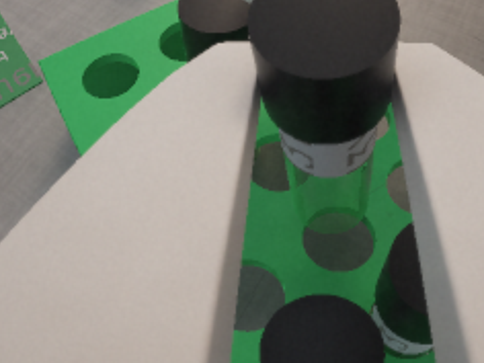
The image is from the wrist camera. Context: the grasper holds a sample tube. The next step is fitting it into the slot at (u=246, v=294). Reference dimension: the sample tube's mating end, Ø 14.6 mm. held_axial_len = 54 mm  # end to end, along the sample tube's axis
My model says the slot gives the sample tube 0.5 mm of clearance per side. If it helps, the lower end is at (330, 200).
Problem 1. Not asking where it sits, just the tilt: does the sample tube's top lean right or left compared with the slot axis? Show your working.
Lower end at (330, 200)
50 mm back along its center line: (324, 39)
If it were straight, that would be at (358, 8)
The difference has a component of 34.9 px left
At about 8.12 px/mm, that's 34.9 / 8.12 = 4.3 mm
Its top leans asin(4.3 / 50) = 5° that way, so its lower end points right
Final answer: Left
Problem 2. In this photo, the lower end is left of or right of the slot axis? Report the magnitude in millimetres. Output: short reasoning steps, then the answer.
Lower end at (330, 200), slot at (246, 294)
Gap along the axis ≈ 11.6 mm
Pushed straight in, it lands at (326, 226)
Its miss has a component of 79.4 px right
Scale that way ≈ 4.89 px/mm
Offset = 79.4 / 4.89 = 16.2 mm
Final answer: 16.2 mm right
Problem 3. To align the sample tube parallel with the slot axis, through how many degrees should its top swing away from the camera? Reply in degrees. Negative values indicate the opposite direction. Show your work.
If it were straight, the sample tube would be seen about 29° from end-on
It's seen about 22° from end-on
Its top leans 29 - 22 = 7° toward the camera, so its lower end points away from the camera
Final answer: +7
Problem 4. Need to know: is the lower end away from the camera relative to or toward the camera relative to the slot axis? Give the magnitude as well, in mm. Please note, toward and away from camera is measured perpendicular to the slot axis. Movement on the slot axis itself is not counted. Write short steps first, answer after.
Lower end at (330, 200), slot at (246, 294)
Gap along the axis ≈ 11.6 mm
Pushed straight in, it lands at (326, 226)
Its miss has a component of 70.1 px away from the camera
Scale that way ≈ 4.46 px/mm
Offset = 70.1 / 4.46 = 15.7 mm
Final answer: 15.7 mm away
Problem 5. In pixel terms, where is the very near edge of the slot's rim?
(244, 331)
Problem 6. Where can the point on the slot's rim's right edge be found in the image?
(285, 295)
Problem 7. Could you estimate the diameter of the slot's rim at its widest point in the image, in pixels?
78
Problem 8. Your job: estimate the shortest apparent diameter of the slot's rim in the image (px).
72
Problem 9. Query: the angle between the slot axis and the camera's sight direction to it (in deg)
19
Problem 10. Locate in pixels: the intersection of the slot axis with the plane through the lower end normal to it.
(242, 274)
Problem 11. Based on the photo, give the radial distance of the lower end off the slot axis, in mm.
22.6
